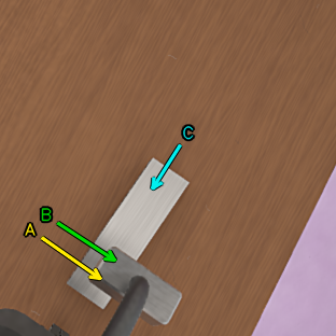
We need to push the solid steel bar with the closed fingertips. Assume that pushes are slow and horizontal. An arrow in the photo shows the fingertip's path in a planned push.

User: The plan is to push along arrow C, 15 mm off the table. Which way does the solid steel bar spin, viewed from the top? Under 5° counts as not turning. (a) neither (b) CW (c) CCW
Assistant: a
